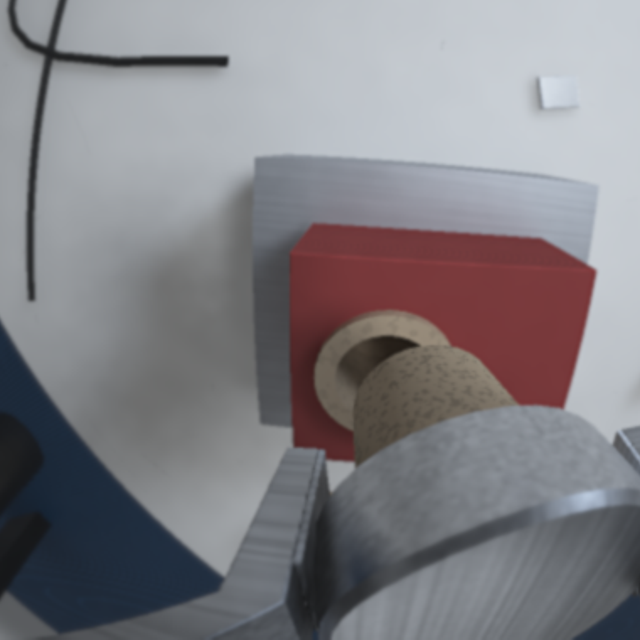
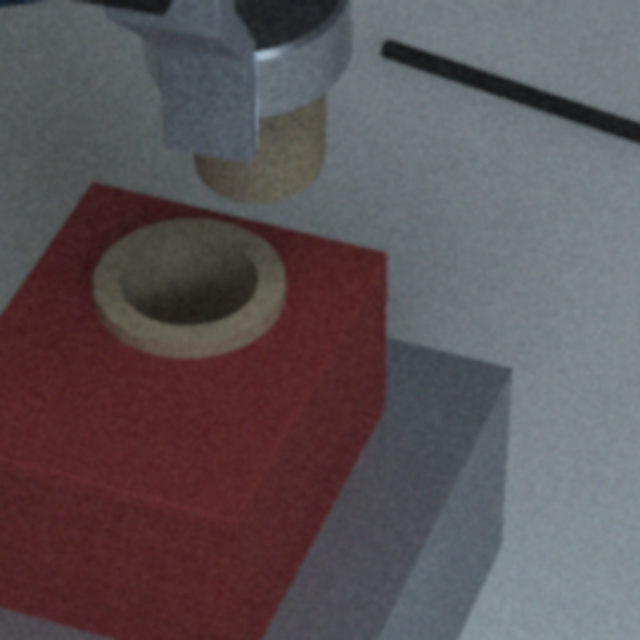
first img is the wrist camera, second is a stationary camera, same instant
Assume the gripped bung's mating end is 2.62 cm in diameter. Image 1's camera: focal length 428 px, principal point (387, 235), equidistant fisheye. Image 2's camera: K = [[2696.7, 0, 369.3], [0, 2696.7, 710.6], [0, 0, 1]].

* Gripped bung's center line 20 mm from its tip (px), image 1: (459, 493)
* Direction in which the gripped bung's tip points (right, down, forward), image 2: [0.04, 0.57, 0.82]

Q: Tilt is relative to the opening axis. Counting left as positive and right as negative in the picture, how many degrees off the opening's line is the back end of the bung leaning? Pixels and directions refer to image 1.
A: -6.2°

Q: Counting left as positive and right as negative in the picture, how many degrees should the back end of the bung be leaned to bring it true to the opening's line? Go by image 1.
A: 6.2°
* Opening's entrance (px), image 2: (189, 279)
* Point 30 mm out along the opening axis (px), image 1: (391, 457)
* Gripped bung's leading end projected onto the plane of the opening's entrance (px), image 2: (265, 313)

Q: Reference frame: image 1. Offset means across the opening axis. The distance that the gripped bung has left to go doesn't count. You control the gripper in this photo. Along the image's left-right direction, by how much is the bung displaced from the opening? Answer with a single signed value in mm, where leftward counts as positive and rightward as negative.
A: -7 mm

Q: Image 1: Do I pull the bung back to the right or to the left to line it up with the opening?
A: left

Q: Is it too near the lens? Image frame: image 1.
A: Yes
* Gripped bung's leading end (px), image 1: (425, 408)
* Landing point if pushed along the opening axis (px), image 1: (408, 321)
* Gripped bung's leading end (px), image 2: (260, 157)

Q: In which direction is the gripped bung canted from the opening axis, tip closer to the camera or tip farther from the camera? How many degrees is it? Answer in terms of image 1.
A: 1.6 degrees closer

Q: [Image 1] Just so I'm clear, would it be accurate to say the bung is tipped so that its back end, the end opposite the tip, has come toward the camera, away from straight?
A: No
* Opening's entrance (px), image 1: (386, 381)
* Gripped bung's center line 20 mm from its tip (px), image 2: (251, 73)

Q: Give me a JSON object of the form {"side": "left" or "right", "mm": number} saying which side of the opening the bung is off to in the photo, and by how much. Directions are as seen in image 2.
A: {"side": "right", "mm": 14}

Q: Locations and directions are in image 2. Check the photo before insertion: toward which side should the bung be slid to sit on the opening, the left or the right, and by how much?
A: The left, 14 mm
